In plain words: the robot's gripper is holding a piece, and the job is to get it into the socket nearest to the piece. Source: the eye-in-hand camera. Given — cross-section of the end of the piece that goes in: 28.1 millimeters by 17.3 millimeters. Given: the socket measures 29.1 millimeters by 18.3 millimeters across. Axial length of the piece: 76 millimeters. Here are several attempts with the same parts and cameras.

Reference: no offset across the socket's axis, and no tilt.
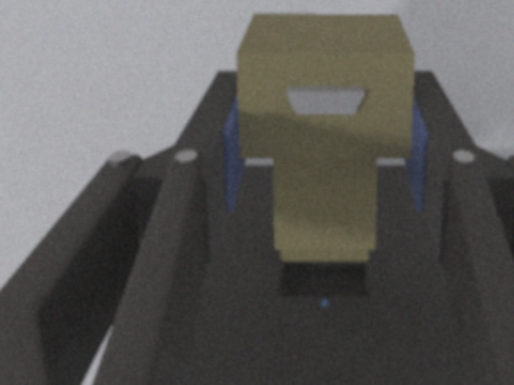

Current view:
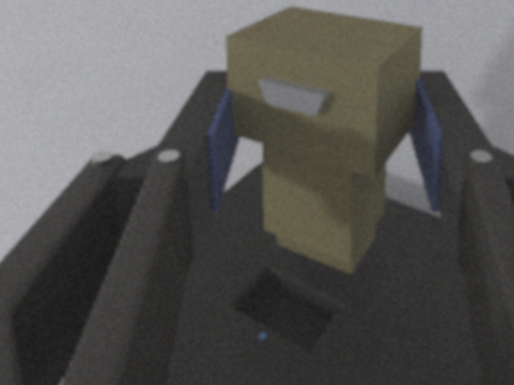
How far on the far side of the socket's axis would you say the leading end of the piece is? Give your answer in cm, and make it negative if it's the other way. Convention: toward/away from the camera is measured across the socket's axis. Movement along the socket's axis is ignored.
+1.34
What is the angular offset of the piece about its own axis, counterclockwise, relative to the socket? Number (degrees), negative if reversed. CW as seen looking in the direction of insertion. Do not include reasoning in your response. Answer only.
+2.3
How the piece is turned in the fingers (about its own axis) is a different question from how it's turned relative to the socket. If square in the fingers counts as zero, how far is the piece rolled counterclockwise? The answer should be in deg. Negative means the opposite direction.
-28.2
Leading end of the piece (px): (326,243)
